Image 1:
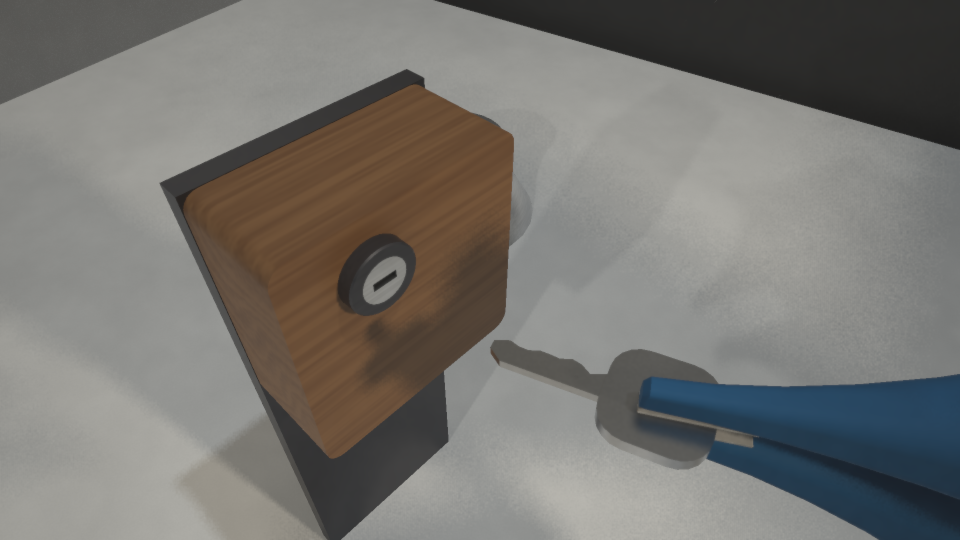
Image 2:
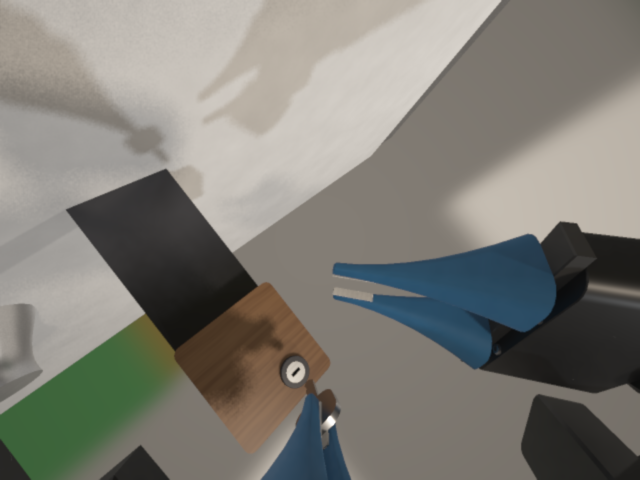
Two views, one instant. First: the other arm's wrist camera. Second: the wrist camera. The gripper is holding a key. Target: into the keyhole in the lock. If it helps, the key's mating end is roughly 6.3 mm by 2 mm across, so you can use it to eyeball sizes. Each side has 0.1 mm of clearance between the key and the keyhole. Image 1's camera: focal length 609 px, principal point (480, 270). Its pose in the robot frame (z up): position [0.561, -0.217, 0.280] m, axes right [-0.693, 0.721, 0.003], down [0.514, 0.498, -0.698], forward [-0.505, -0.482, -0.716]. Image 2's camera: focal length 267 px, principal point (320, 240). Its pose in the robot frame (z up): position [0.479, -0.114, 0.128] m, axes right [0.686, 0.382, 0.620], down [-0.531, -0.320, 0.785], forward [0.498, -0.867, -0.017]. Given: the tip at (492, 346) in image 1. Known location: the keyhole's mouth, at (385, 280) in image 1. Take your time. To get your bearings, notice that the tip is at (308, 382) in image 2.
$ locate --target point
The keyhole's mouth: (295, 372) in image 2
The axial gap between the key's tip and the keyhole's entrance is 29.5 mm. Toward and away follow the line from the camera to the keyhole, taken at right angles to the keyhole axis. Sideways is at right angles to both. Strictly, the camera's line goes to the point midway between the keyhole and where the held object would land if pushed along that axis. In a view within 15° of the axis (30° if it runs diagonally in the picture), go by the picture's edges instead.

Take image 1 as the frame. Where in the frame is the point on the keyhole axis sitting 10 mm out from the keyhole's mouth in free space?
(415, 304)
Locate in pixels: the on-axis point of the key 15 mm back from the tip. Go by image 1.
(563, 371)
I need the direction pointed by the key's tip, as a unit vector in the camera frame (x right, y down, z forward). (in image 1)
[-0.91, -0.28, 0.32]
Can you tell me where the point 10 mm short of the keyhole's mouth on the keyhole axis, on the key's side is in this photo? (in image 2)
(300, 373)
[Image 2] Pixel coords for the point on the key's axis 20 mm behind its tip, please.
(313, 400)
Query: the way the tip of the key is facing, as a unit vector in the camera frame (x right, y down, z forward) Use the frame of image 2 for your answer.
[-0.16, 0.11, 0.98]
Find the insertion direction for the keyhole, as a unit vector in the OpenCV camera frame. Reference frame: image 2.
[-0.38, 0.32, 0.87]
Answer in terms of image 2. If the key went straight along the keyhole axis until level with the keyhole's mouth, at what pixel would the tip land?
(292, 375)
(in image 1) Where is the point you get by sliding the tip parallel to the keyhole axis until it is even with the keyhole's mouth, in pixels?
(395, 273)
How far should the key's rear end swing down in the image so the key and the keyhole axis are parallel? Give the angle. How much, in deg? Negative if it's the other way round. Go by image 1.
+17
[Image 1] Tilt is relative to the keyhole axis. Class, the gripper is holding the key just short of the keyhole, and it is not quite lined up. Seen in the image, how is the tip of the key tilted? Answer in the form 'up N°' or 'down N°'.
down 17°
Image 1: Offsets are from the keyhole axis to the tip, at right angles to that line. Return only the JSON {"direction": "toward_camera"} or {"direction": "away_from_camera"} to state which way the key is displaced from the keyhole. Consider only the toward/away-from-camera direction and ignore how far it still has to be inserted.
{"direction": "away_from_camera"}
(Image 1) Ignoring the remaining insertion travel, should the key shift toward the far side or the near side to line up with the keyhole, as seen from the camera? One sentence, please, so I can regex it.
It should shift toward the near side.
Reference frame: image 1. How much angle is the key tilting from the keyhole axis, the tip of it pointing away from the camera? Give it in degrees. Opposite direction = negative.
-8
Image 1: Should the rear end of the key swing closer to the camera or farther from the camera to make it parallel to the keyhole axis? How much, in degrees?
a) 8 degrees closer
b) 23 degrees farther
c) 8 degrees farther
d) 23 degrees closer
a
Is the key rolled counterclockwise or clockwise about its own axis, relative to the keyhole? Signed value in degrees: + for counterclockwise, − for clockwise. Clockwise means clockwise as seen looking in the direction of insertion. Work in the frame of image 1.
+2
